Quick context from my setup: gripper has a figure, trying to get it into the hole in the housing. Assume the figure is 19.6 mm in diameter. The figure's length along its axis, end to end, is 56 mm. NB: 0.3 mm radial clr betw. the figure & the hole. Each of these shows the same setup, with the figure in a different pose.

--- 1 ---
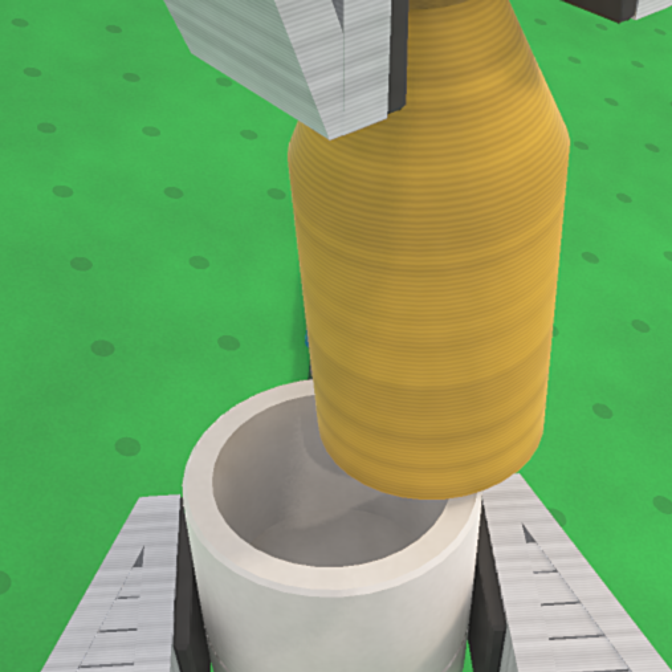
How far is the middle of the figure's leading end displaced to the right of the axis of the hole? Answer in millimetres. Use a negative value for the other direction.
8.4
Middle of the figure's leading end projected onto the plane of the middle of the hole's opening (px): [429, 424]
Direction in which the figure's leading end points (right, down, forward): [0.10, 0.72, 0.69]
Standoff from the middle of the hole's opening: 0.7 mm

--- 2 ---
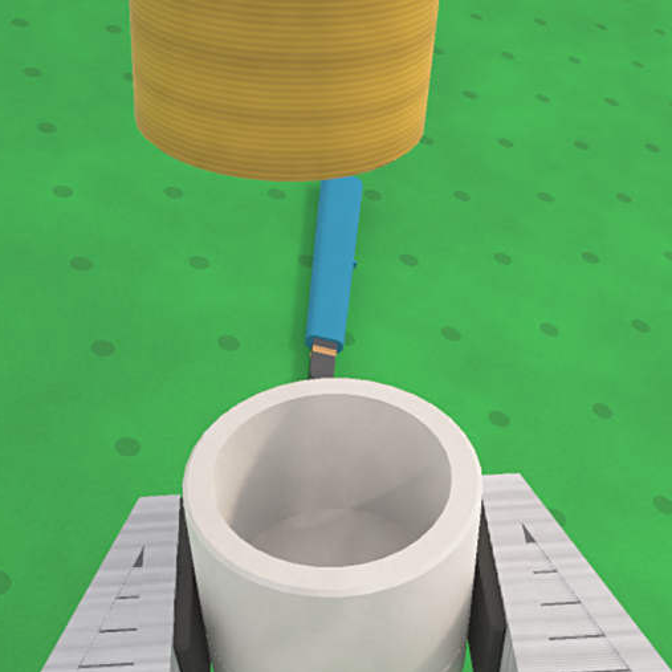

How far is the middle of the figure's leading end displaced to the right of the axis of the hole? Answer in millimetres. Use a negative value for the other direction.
-2.6
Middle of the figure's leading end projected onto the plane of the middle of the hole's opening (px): [299, 441]
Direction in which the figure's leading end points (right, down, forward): [-0.04, 0.81, 0.59]
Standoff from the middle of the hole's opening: 30.6 mm

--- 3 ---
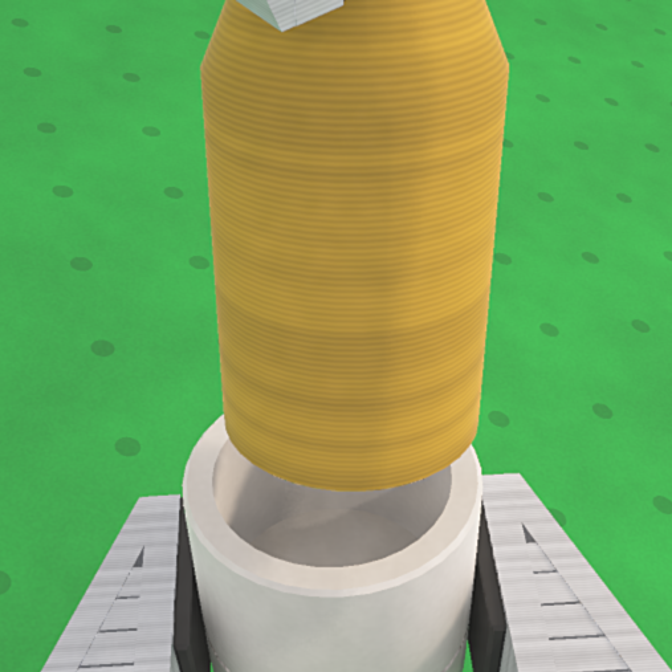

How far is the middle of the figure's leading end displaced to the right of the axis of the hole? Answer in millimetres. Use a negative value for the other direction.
1.7
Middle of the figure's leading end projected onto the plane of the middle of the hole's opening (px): [351, 491]
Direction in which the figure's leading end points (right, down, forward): [0.02, 0.84, 0.54]
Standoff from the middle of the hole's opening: 8.4 mm

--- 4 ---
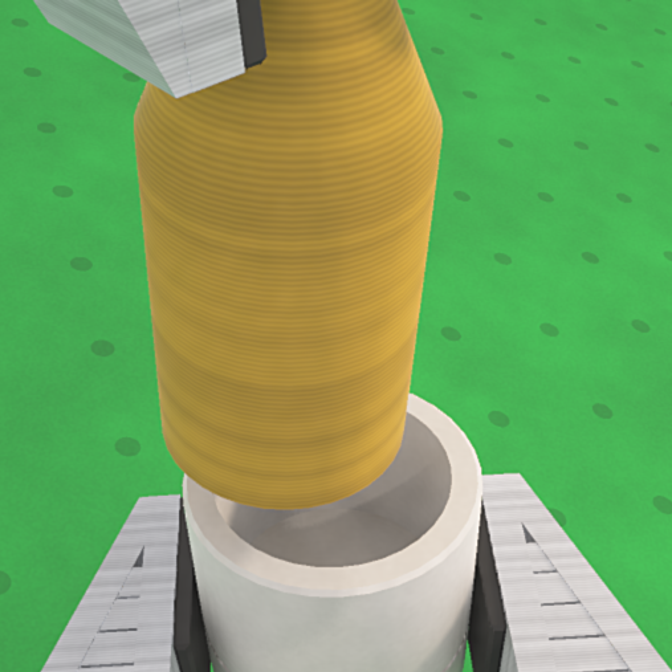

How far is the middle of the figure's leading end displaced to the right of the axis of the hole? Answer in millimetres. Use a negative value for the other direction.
-3.8
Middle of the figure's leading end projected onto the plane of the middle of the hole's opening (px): [286, 470]
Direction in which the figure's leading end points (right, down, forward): [-0.02, 0.72, 0.69]
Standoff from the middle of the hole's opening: 5.8 mm

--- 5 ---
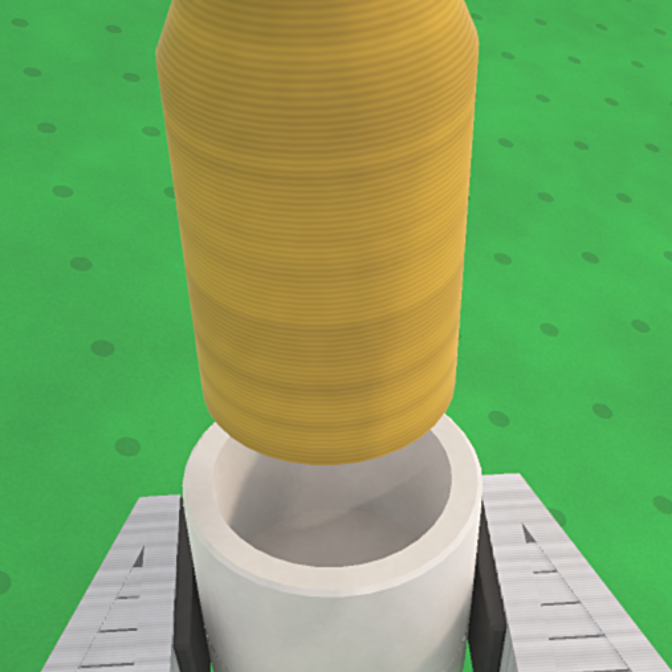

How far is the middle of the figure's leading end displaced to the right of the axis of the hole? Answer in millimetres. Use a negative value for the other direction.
0.0
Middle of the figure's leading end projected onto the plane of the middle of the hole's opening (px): [331, 473]
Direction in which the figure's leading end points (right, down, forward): [0.05, 0.75, 0.67]
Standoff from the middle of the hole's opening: 10.5 mm

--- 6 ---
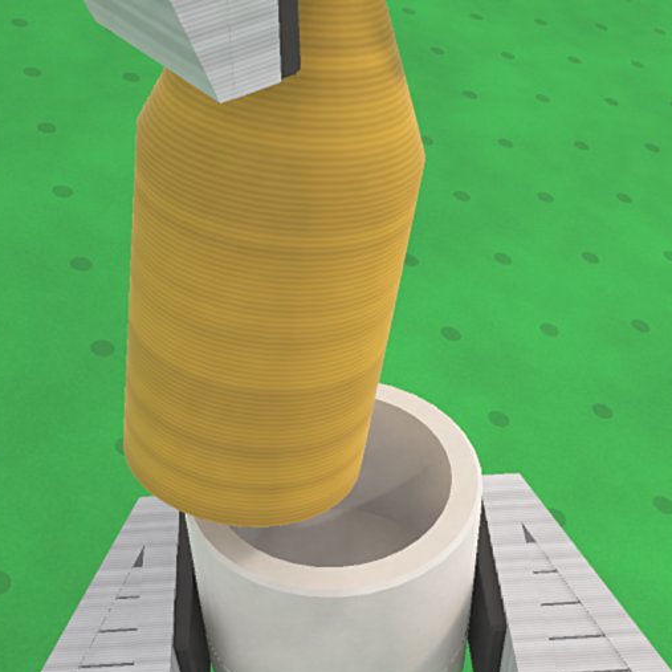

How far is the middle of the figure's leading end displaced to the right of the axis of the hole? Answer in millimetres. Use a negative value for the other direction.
-7.2
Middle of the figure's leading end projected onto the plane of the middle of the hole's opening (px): [246, 478]
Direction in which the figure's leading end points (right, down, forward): [-0.12, 0.81, 0.57]
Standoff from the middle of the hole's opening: 3.4 mm

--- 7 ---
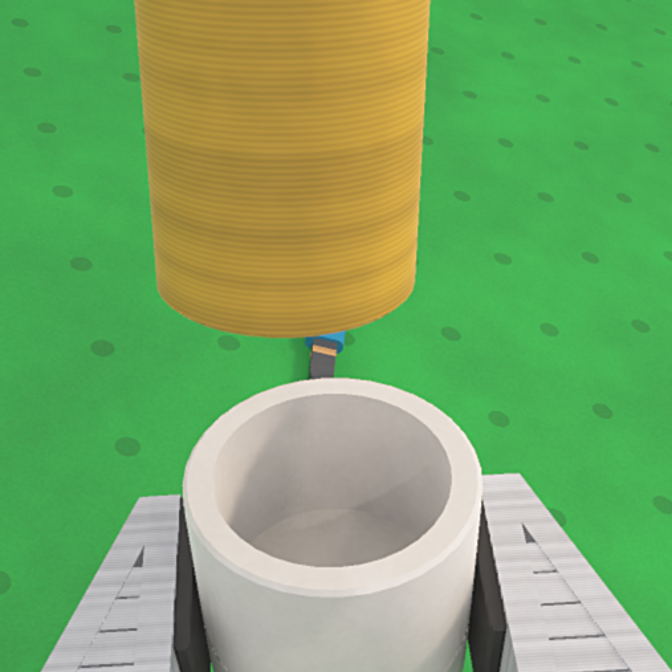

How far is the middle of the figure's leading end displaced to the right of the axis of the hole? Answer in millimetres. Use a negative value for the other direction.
-2.9
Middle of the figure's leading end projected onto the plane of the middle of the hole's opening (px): [296, 443]
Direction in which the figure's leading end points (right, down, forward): [0.01, 0.86, 0.50]
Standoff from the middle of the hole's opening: 17.3 mm
